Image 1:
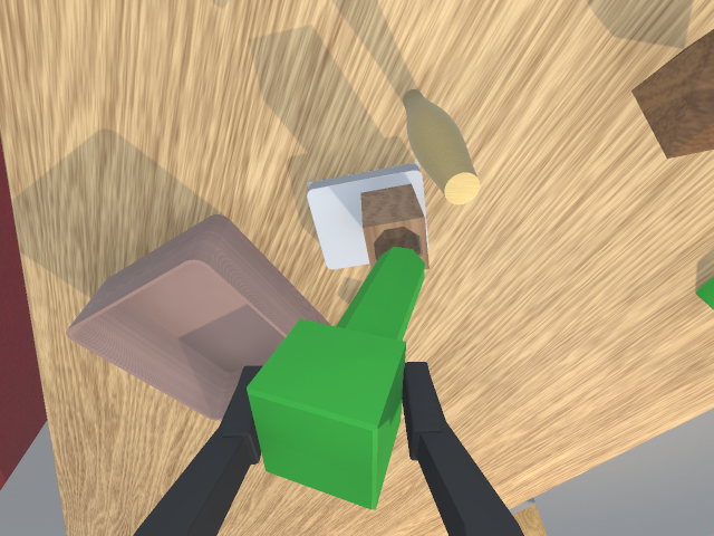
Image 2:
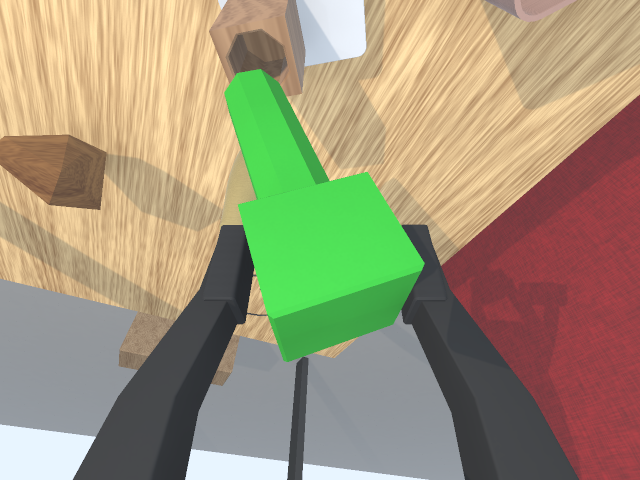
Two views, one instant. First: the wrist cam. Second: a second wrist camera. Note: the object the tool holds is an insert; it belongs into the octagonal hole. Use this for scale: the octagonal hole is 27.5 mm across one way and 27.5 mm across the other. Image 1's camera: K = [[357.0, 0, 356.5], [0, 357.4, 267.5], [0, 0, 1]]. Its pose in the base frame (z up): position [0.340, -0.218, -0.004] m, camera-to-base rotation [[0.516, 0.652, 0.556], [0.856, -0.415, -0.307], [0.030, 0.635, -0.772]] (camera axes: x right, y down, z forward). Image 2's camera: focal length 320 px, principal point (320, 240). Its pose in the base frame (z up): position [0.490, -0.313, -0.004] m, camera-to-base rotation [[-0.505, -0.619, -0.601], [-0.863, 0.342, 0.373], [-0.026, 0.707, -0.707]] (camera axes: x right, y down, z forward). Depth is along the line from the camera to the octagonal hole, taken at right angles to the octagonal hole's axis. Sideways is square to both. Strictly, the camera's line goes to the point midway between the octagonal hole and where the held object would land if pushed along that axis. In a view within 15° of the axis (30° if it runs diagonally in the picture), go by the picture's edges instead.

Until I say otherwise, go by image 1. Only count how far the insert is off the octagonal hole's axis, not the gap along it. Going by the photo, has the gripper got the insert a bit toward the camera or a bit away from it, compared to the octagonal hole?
A bit toward the camera, 3 mm.
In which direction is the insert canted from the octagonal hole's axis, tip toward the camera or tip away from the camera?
Away
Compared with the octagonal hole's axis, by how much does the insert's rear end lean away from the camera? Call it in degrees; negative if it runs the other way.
-8
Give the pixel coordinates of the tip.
(401, 268)
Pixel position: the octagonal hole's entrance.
(397, 249)
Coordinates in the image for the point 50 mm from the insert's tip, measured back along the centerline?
(374, 324)
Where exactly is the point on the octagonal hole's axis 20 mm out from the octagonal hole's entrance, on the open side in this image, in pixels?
(401, 267)
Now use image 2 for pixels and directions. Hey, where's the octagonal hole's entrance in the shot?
(258, 64)
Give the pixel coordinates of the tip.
(253, 98)
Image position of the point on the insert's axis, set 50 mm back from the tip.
(284, 172)
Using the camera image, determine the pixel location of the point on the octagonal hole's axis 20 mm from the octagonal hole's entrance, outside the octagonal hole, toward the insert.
(253, 84)
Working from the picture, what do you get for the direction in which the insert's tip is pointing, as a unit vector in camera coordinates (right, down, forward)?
[-0.33, -0.77, 0.54]
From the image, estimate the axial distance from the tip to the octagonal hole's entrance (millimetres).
26 mm
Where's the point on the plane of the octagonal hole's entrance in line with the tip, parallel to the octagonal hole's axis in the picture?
(261, 71)
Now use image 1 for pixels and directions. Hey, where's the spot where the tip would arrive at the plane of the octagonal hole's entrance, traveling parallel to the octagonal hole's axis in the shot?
(396, 244)
